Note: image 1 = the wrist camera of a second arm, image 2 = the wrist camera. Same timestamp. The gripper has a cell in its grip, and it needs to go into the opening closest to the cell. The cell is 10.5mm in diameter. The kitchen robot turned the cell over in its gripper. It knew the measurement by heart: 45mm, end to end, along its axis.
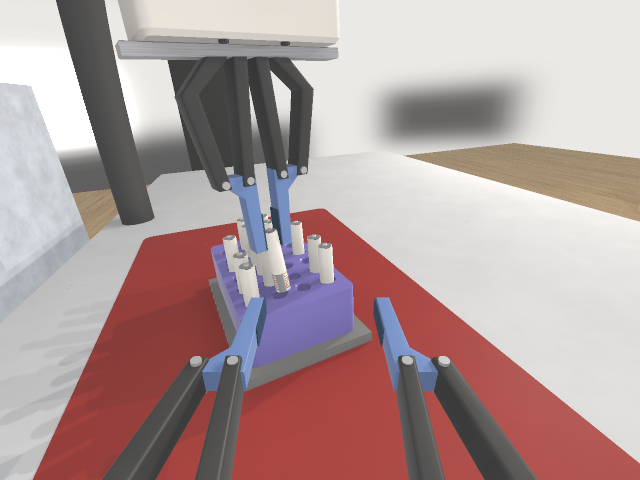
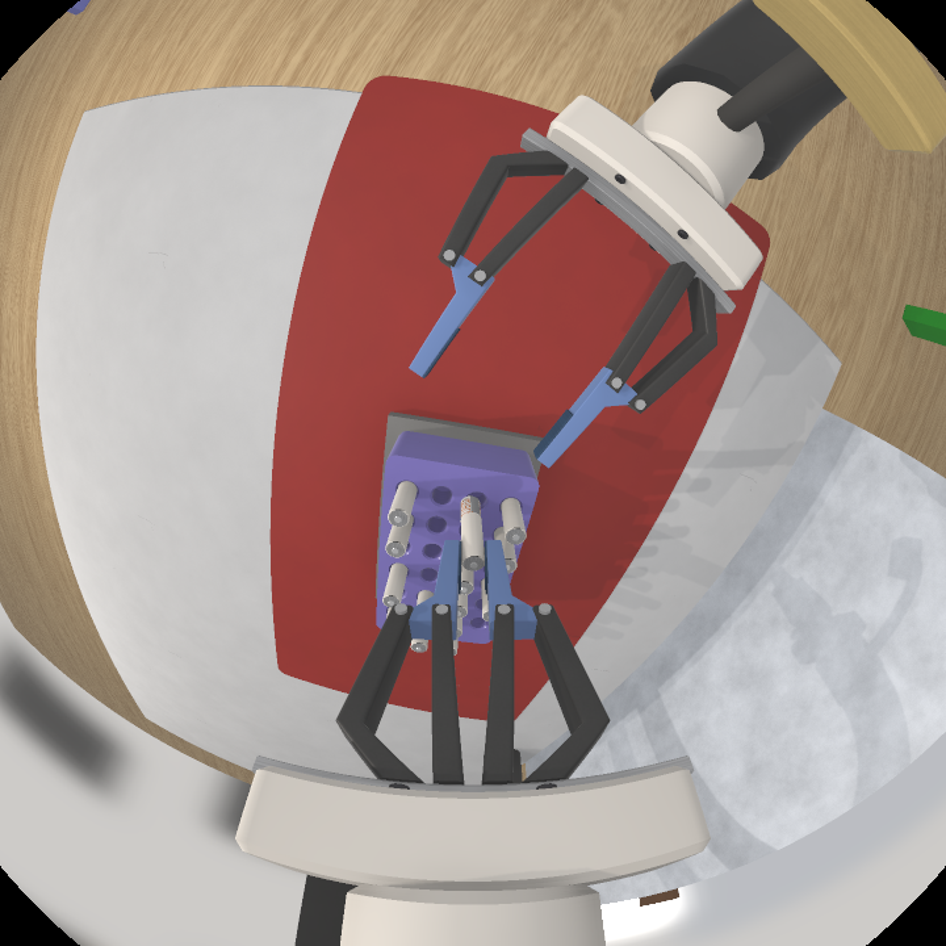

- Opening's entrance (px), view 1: (279, 293)
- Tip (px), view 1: (283, 289)
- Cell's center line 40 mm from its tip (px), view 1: (270, 236)
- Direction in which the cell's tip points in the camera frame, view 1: [0.19, 0.94, 0.29]
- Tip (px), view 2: (470, 503)
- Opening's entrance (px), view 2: (476, 502)
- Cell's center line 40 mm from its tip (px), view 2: (473, 557)
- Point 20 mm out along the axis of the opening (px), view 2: (477, 522)
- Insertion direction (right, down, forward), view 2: [0.00, -0.43, 0.90]
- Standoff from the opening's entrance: 3 mm
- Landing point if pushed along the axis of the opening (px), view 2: (470, 500)
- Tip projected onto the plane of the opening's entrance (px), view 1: (283, 292)

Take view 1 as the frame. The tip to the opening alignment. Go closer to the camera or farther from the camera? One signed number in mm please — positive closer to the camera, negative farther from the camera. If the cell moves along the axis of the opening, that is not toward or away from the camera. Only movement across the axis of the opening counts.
1

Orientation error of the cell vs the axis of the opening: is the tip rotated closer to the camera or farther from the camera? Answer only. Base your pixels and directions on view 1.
Closer

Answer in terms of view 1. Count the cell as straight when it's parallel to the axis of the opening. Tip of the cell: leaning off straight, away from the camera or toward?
Toward

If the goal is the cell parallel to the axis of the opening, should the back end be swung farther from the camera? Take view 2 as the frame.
No

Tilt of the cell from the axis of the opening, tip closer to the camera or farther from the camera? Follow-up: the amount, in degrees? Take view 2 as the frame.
Closer, 9°

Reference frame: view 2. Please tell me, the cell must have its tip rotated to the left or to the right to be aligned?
To the right.

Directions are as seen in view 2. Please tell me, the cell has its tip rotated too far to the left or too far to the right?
Too far to the left.
